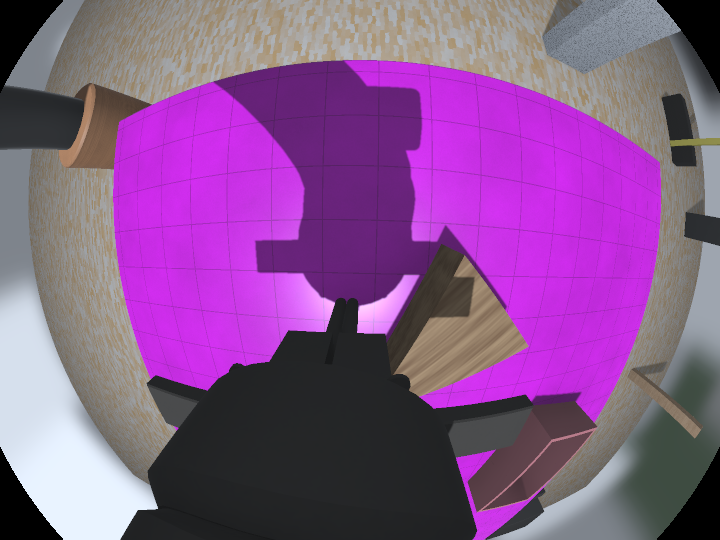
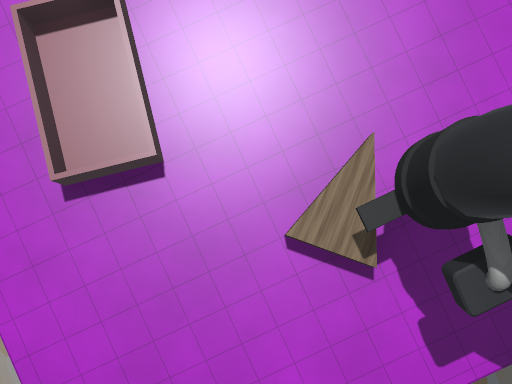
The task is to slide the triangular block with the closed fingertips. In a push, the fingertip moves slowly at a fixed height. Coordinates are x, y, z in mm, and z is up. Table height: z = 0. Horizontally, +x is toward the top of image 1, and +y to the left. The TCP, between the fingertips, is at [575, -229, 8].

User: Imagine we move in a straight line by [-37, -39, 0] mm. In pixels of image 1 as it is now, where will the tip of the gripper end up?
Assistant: [410, 364]

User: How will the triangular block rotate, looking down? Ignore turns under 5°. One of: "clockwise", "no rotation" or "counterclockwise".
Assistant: counterclockwise

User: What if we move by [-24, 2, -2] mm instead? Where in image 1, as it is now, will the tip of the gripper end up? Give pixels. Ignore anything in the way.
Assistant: [344, 345]

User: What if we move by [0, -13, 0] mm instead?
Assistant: [370, 310]

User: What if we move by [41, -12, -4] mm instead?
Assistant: [368, 235]

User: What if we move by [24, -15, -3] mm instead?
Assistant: [373, 268]
